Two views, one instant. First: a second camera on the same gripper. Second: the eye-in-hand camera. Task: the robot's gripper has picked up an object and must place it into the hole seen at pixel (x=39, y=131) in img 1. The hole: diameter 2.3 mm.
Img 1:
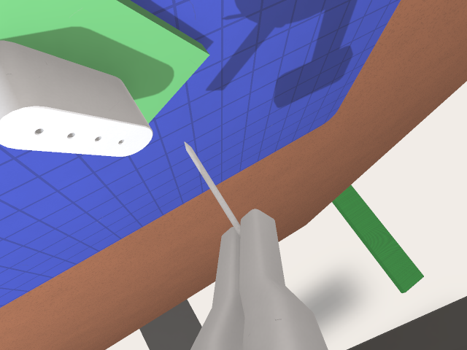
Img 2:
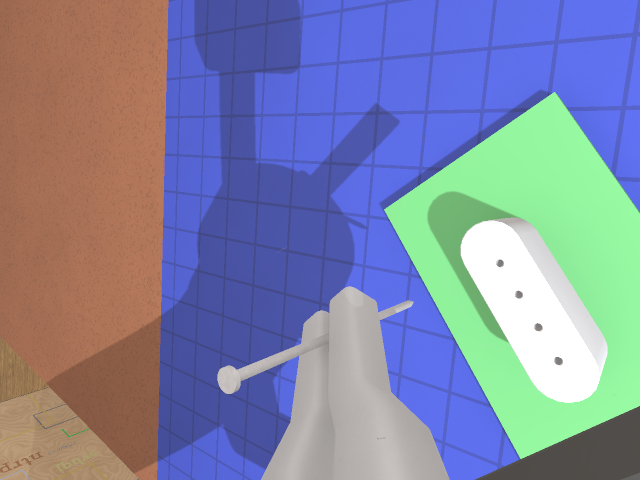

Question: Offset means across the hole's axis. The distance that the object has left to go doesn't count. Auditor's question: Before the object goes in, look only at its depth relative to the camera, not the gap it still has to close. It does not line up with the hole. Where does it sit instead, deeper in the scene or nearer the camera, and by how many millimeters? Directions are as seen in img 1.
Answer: Deeper in the scene, 12.4 mm

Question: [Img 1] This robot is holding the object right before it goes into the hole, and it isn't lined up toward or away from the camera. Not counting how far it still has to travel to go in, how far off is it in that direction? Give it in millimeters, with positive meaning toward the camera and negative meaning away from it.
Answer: -12.4 mm

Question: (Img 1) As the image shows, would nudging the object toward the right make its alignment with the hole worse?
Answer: Yes
